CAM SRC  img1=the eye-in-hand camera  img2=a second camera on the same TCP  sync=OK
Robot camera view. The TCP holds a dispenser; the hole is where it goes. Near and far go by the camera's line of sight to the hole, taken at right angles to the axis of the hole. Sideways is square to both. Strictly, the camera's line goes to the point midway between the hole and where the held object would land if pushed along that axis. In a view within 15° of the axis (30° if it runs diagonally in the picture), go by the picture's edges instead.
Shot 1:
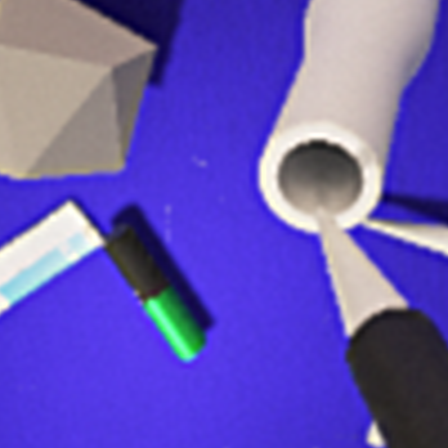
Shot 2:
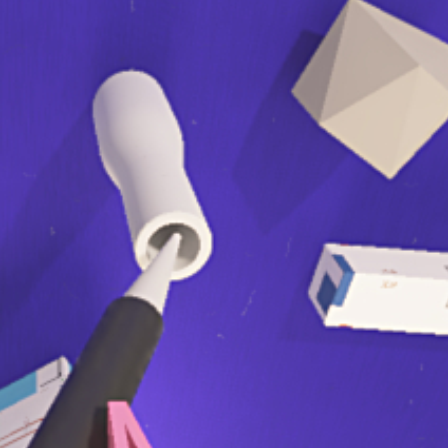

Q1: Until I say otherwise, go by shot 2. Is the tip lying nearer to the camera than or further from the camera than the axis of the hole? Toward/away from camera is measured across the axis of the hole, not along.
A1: nearer
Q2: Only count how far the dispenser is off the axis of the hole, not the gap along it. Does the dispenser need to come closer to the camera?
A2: No.
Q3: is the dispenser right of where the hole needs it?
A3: yes
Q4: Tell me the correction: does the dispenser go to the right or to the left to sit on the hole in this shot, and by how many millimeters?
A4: To the left, 2 millimeters
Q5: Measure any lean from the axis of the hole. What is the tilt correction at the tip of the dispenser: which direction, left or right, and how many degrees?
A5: Left, 20°
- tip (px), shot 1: [320, 213]
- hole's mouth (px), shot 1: [320, 179]
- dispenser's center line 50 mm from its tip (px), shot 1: [408, 377]
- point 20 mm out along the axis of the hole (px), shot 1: [301, 238]
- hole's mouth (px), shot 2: [173, 247]
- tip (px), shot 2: [176, 237]
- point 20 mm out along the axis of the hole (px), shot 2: [185, 285]
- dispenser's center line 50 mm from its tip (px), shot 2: [124, 340]
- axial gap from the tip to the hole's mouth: 3 mm
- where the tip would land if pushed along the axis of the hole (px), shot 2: [174, 231]
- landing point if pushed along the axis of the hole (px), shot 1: [323, 204]
